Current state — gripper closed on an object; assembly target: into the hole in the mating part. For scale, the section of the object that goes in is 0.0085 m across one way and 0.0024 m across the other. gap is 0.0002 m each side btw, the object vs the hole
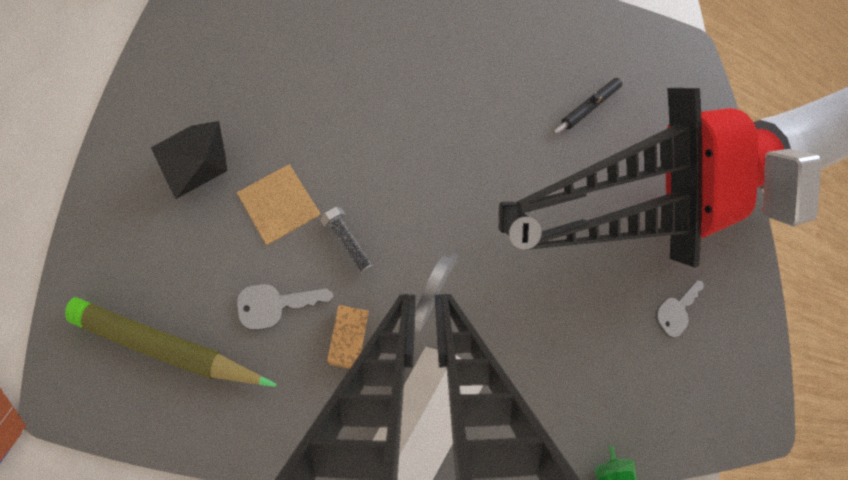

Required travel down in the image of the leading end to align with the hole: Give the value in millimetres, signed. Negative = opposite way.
-9
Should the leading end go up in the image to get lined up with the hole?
Yes
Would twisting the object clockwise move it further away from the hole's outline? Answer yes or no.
Yes
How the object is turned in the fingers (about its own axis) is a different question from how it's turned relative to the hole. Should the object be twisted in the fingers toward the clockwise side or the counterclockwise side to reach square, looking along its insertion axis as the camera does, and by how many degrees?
the counterclockwise side, 22 degrees
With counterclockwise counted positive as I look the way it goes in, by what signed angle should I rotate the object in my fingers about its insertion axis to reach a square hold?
22°
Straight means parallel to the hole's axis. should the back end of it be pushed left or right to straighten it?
right
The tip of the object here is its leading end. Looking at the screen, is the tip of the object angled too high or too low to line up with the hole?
Too low
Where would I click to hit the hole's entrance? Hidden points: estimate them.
(525, 233)
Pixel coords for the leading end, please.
(452, 261)
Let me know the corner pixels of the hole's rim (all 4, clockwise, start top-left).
(522, 223), (529, 223), (528, 243), (521, 243)
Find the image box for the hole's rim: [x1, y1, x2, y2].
[521, 223, 529, 243]
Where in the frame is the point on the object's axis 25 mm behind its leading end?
(440, 279)
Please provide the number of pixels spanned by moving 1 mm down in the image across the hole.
2.3
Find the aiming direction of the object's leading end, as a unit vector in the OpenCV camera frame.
[0.22, -0.21, 0.95]
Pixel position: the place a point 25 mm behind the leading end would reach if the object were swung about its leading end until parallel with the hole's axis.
(460, 282)
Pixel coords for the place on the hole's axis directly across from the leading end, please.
(531, 238)
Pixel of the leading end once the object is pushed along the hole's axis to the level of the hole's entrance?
(449, 255)
